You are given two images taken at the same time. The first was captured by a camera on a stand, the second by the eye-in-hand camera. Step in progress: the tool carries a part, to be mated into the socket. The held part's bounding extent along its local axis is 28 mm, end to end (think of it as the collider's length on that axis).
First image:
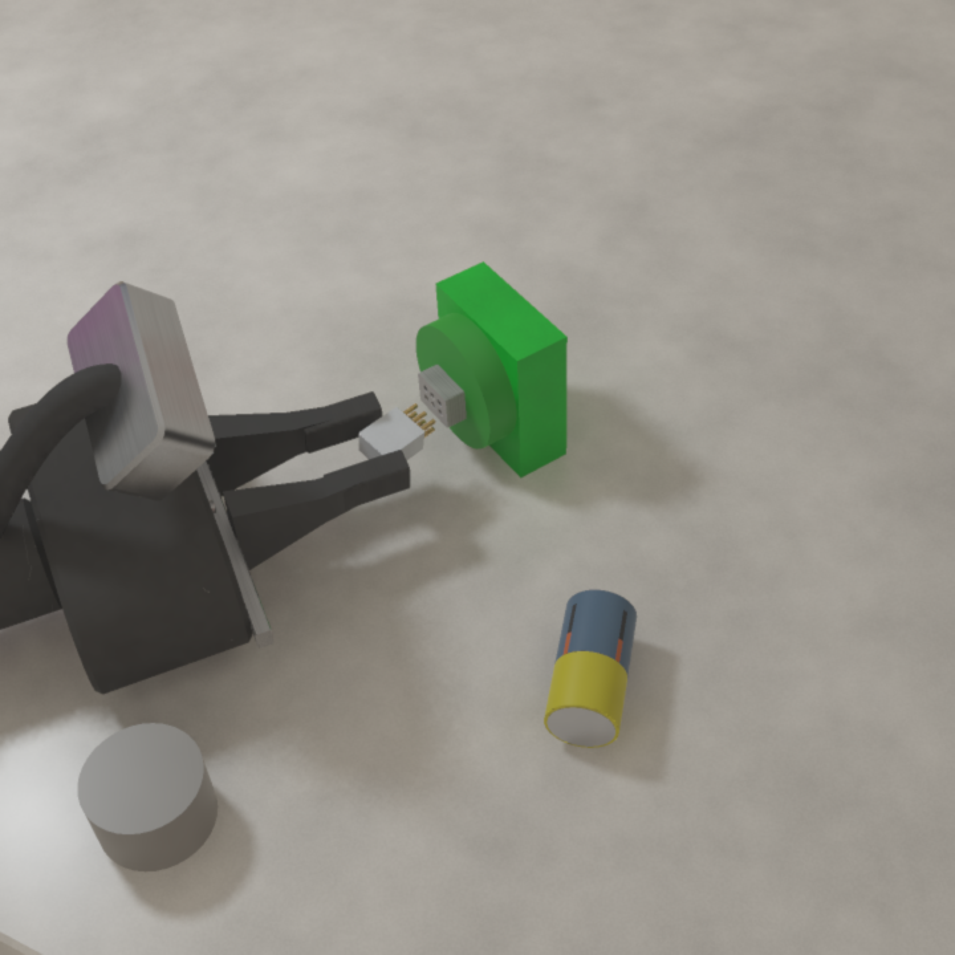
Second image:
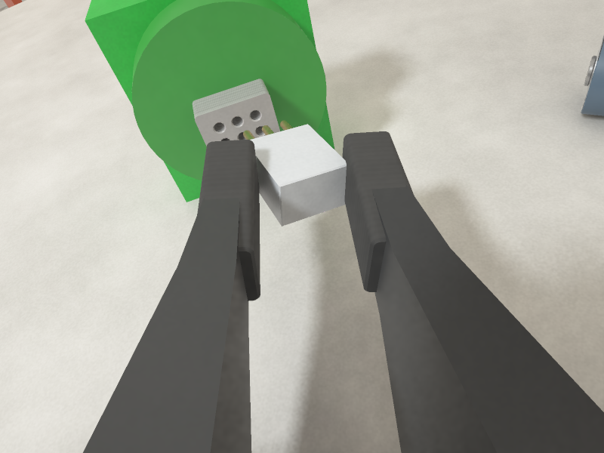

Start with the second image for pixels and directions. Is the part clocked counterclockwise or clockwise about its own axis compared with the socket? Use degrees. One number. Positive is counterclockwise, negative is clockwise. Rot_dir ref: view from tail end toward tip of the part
-11
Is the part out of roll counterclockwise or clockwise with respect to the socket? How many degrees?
11° clockwise
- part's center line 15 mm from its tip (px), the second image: (290, 166)
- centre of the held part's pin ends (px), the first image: (424, 417)
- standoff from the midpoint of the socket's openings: 7.4 mm
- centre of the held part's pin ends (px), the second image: (266, 137)
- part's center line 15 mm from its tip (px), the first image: (397, 437)
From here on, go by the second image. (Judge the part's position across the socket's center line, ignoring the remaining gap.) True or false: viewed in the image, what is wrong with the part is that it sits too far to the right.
True
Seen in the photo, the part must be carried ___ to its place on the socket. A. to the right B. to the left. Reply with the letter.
B
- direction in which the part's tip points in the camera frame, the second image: [-0.42, -0.59, 0.68]
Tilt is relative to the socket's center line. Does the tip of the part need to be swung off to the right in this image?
Yes.
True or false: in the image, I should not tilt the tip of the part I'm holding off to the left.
True
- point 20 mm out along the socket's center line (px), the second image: (253, 172)
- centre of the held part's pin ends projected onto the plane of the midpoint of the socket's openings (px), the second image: (260, 123)
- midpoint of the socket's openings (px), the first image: (432, 400)
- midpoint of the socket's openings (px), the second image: (240, 129)
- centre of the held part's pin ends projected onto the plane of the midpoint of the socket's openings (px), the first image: (440, 409)
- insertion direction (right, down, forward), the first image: [0.83, -0.43, 0.35]
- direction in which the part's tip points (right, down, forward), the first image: [0.71, -0.54, 0.45]
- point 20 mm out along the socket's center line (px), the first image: (390, 421)
